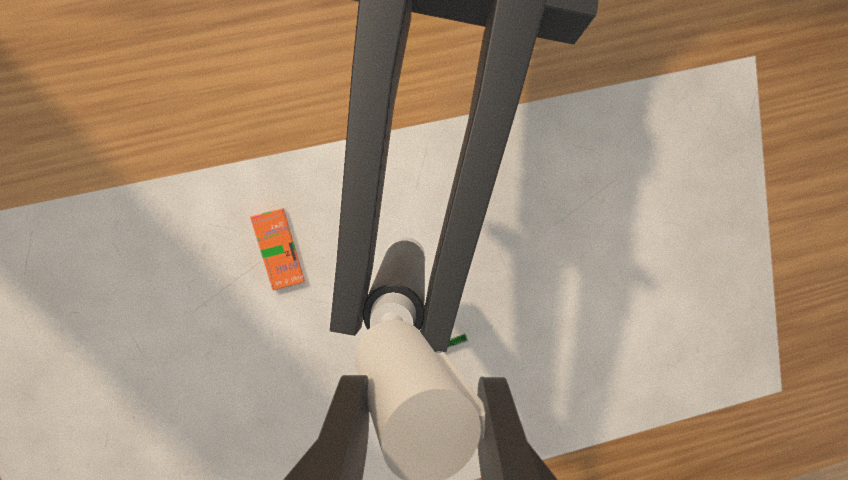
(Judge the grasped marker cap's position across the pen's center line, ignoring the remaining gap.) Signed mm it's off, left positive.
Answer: -2 mm
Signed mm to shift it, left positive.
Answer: 2 mm
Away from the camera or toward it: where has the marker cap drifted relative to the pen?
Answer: Away from it
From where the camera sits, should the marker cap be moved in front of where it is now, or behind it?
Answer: in front
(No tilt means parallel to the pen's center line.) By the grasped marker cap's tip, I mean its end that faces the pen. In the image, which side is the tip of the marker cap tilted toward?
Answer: Left
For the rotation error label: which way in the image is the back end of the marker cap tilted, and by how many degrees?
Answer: Right, 15°
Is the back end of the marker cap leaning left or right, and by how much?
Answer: Right, 15°
